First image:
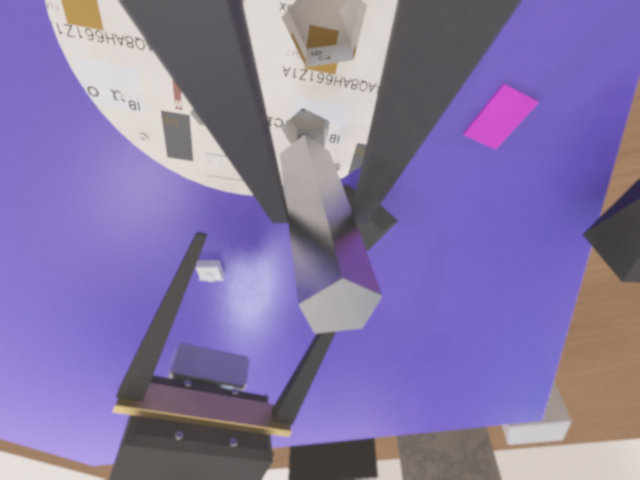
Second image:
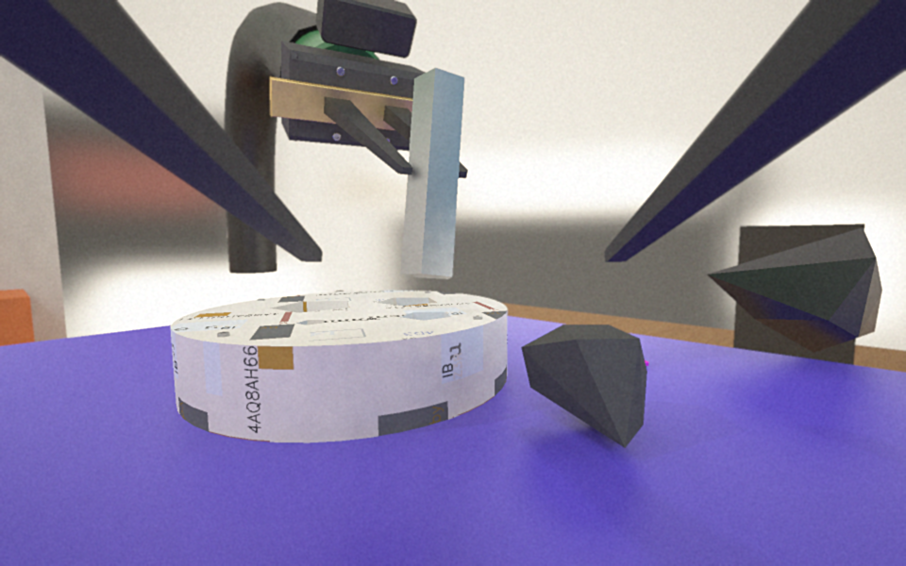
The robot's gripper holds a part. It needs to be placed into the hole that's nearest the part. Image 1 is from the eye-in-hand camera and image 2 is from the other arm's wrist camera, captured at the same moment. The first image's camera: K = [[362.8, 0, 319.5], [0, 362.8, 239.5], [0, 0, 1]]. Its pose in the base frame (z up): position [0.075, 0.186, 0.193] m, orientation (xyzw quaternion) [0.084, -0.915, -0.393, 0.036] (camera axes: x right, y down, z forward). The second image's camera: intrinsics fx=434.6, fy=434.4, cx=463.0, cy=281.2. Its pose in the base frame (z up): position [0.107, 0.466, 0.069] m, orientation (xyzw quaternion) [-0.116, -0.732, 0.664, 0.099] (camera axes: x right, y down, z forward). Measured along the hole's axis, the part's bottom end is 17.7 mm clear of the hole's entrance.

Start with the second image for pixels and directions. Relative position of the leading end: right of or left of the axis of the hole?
right

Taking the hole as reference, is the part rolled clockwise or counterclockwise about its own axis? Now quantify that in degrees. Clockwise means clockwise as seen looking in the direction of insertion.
9 degrees clockwise

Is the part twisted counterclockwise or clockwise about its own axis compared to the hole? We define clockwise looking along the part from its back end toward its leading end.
clockwise

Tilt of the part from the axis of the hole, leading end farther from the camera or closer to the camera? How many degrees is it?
10 degrees closer

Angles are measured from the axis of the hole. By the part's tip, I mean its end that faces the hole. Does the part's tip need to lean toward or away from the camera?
It needs to lean away from the camera.

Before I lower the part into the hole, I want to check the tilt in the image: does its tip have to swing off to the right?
Yes

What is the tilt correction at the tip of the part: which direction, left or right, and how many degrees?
Right, 5°

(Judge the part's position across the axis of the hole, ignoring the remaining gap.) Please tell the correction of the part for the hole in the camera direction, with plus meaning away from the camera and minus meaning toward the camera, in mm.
+3.7 mm

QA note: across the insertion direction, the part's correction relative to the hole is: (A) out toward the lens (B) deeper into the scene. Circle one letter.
B
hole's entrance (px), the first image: (306, 132)
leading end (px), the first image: (304, 159)
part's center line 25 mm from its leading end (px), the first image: (311, 188)
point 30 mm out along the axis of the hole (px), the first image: (305, 168)
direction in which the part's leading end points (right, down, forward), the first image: [-0.14, -0.63, 0.76]
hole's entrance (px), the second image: (426, 315)
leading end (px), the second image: (428, 276)
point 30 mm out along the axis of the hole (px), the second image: (425, 247)
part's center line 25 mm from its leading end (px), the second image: (431, 219)
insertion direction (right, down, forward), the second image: [0.01, 1.00, 0.10]
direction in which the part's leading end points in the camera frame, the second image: [-0.06, 1.00, -0.07]
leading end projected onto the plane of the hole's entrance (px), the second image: (428, 316)
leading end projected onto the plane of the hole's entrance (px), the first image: (305, 139)
